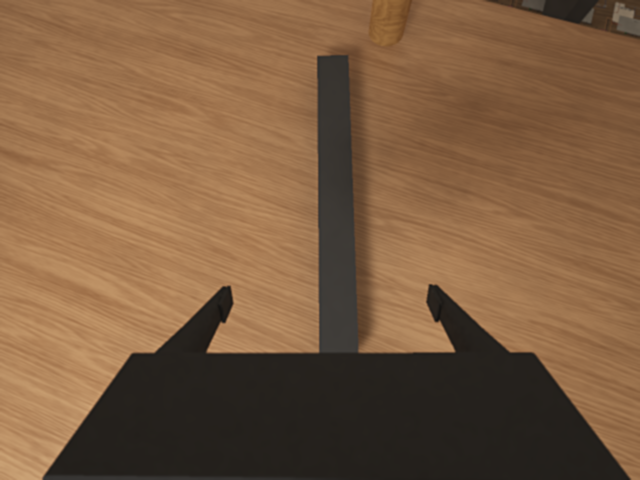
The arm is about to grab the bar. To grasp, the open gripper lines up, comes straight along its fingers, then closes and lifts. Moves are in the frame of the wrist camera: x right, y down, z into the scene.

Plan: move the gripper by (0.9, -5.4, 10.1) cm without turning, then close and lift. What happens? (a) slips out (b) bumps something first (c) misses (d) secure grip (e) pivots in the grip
c

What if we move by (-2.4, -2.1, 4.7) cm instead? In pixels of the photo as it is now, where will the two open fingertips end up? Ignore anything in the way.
(214, 248) and (362, 246)

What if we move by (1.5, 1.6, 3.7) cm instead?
(275, 310) and (431, 309)
